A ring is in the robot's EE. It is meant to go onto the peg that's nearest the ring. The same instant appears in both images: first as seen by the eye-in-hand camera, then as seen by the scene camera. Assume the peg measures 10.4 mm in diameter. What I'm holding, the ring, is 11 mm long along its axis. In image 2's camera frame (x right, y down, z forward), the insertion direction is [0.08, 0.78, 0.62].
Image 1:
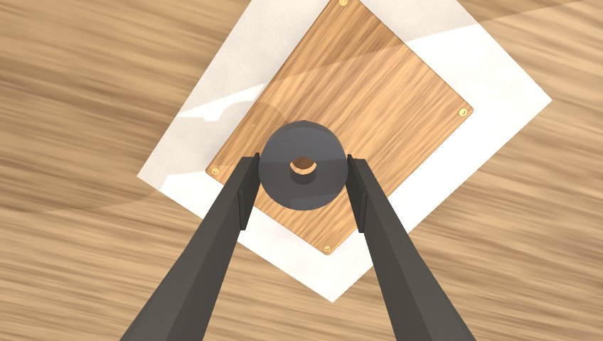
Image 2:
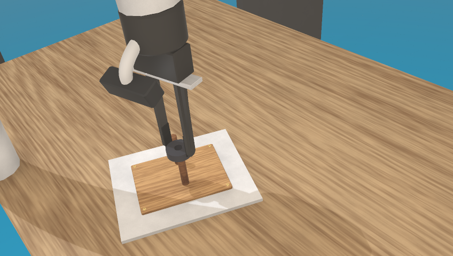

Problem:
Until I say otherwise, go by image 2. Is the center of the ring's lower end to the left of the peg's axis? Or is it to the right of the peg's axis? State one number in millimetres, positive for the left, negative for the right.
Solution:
0.3
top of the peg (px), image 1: (303, 158)
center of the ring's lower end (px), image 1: (303, 161)
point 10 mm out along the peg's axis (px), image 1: (303, 167)
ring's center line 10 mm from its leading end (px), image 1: (303, 170)
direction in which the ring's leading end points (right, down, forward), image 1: [0.01, -0.37, 0.93]
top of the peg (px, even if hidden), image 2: (180, 155)
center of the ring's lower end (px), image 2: (179, 153)
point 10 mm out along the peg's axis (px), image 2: (179, 150)
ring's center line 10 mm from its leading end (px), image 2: (178, 147)
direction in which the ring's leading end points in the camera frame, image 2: [0.08, 0.78, 0.62]
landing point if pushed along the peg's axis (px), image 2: (180, 156)
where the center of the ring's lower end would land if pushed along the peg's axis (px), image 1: (303, 158)
